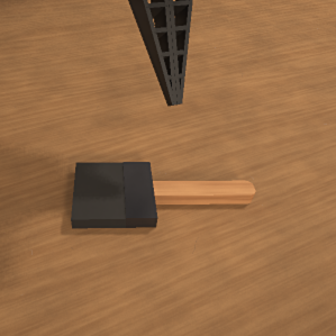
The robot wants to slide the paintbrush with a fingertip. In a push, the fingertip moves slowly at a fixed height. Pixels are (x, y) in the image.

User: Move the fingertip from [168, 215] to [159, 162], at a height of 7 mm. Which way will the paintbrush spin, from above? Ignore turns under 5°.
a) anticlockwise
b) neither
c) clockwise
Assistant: a
